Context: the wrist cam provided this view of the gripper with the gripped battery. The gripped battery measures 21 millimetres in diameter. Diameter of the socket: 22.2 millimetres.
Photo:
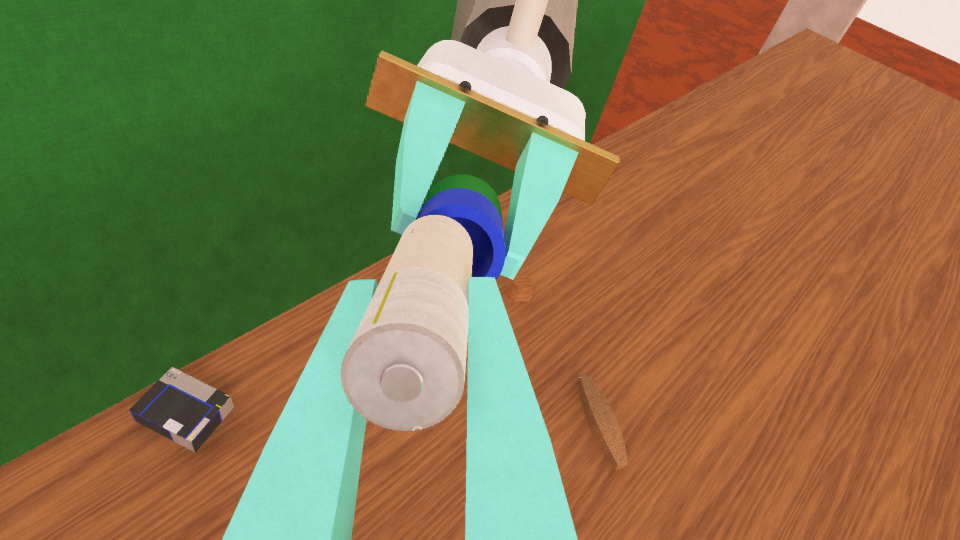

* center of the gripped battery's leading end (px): x=436, y=250
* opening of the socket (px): x=455, y=253
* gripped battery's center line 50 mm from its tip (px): x=416, y=327
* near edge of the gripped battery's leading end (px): x=443, y=215
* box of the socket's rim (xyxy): [418, 216, 493, 288]
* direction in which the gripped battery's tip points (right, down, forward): [0.01, -0.35, 0.94]
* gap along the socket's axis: 5.1 mm
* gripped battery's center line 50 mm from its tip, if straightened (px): x=415, y=325
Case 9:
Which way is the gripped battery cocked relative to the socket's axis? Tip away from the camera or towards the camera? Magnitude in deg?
towards, 0.7 deg
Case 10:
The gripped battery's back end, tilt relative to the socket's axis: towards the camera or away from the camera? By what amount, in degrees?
away, 0.7 deg
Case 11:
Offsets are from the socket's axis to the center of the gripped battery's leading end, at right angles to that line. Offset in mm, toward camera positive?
1.4 mm
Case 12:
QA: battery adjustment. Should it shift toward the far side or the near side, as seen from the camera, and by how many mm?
Far side, 1.4 mm
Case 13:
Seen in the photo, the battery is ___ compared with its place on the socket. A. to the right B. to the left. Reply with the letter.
B
